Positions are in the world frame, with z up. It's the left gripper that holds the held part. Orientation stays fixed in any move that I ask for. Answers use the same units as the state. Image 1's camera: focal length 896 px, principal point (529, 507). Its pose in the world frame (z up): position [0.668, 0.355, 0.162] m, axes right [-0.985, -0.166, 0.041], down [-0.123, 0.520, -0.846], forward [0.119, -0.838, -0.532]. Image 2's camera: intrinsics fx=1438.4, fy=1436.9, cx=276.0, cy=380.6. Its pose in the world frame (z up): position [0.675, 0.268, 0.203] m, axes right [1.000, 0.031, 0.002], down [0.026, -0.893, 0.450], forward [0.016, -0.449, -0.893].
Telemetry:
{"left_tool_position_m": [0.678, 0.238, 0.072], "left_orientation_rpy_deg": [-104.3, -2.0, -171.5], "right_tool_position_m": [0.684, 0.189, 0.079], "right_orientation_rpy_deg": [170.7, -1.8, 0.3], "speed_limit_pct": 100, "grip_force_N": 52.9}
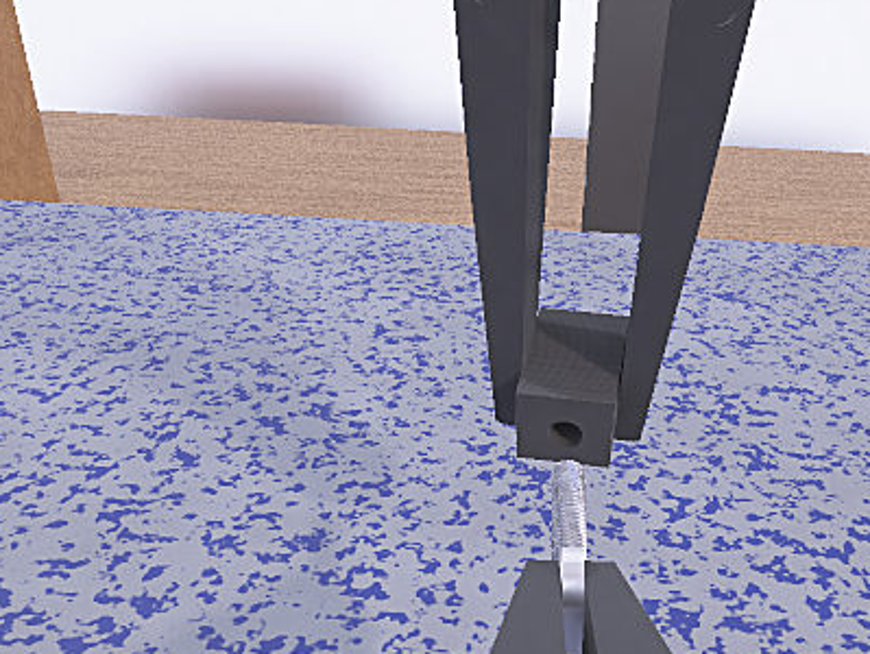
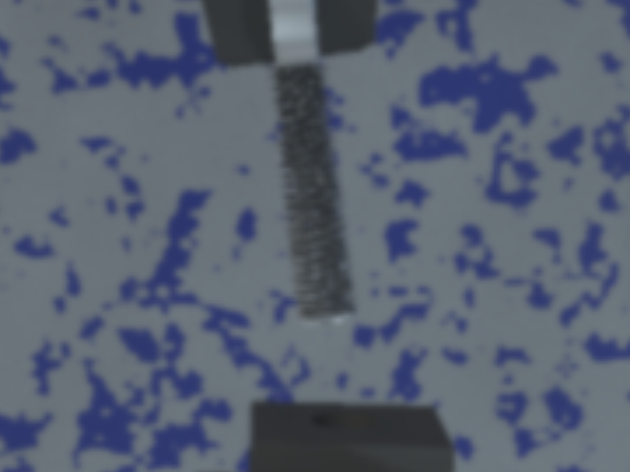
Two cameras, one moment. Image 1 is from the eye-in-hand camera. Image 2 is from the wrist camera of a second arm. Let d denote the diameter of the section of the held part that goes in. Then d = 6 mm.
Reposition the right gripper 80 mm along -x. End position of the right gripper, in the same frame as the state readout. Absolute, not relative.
[0.604, 0.189, 0.079]
